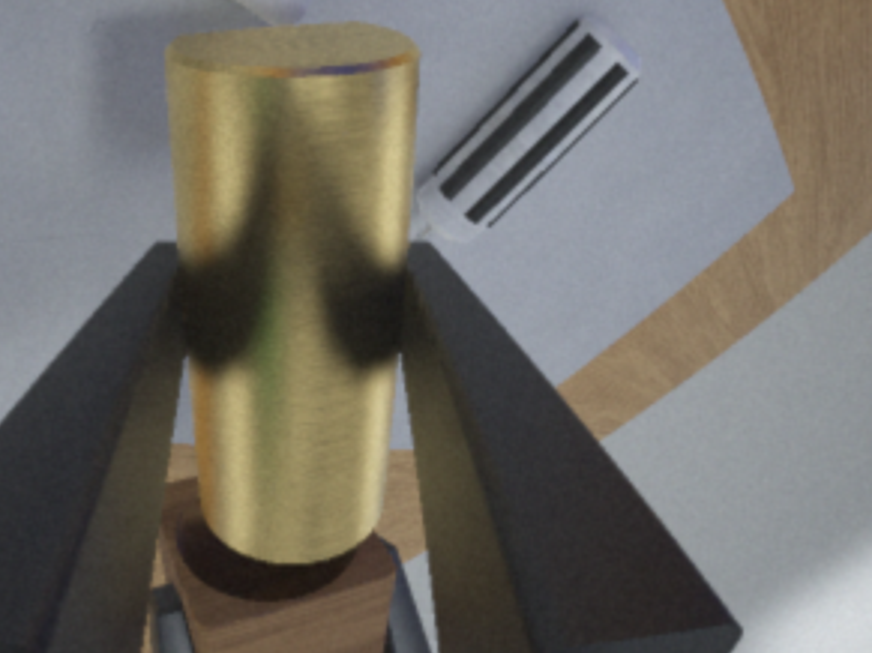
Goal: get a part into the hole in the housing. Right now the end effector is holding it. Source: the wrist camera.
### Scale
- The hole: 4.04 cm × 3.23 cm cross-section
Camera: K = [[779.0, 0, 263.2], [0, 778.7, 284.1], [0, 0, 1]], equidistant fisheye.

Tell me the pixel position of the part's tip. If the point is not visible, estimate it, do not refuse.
(291, 497)
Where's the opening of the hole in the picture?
(267, 528)
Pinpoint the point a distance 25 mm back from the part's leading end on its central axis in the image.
(292, 403)
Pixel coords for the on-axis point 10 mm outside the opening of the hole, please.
(267, 497)
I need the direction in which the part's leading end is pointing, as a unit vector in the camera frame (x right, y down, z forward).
[0.02, 0.87, 0.50]
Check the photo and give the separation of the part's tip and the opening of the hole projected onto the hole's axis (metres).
0.0120
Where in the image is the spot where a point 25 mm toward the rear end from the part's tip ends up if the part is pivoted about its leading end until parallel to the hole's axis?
(292, 403)
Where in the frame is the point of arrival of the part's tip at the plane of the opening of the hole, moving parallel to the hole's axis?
(291, 535)
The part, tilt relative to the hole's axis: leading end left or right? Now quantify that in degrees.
0 degrees
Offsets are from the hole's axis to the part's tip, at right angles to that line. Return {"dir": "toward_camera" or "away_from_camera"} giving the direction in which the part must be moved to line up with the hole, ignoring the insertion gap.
{"dir": "away_from_camera"}
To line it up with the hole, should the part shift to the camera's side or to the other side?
the other side
